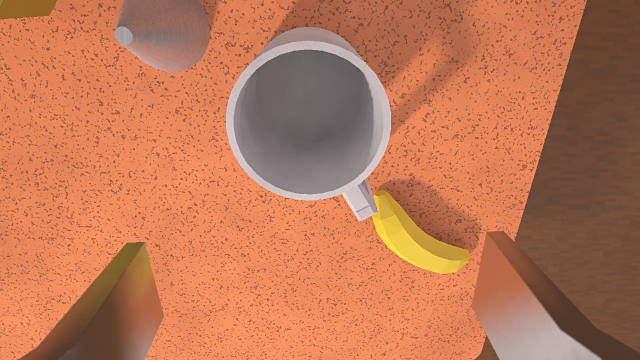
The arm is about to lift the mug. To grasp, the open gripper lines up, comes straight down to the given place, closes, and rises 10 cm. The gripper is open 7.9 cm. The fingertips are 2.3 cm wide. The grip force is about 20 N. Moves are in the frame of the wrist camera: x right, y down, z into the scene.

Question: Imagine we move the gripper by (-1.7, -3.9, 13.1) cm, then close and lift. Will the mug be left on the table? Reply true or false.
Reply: true

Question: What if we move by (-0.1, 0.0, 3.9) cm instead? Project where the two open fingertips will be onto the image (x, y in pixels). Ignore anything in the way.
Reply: (200, 251) and (428, 244)

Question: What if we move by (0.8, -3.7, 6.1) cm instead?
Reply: (238, 148) and (435, 143)
